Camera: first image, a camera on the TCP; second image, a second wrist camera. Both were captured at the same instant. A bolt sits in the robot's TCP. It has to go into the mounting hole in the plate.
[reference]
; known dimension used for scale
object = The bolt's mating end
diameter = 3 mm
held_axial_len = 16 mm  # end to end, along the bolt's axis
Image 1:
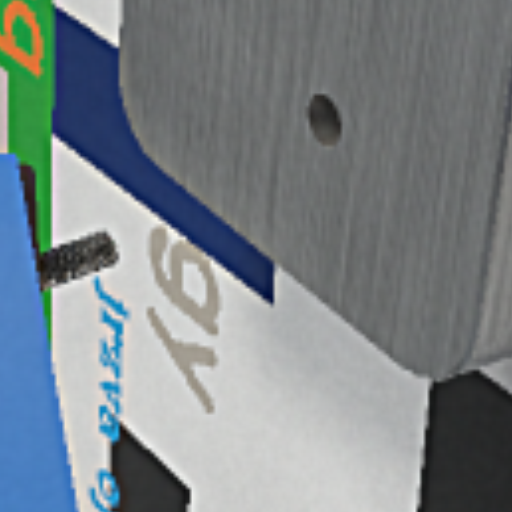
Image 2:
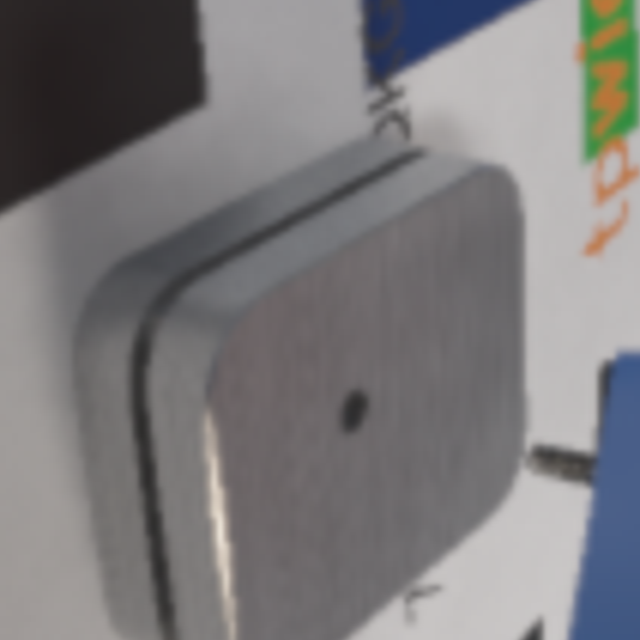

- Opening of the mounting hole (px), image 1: [324, 120]
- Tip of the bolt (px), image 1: [109, 247]
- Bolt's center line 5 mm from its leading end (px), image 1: [53, 267]
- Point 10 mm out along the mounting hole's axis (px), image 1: [223, 146]
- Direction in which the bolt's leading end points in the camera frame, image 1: [0.88, -0.29, 0.38]
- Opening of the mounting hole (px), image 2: [353, 411]
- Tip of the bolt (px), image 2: [534, 458]
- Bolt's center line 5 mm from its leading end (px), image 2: [583, 468]
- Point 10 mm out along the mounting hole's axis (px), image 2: [439, 436]
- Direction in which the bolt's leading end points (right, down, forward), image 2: [-0.88, -0.13, 0.46]
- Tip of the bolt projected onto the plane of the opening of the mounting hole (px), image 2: [324, 397]
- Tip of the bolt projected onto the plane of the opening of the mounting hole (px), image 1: [352, 180]
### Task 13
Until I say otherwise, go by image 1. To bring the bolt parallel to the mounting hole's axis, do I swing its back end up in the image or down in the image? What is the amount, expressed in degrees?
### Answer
4° up
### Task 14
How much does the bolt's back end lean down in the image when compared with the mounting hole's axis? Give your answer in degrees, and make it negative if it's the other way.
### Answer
4
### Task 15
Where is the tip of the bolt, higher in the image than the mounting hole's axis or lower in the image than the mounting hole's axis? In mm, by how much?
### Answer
5.4 mm lower
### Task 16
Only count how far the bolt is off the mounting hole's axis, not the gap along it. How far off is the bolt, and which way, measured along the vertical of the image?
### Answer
5.4 mm toward the bottom
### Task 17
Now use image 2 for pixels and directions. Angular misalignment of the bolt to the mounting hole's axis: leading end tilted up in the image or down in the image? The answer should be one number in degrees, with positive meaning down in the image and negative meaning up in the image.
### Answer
4
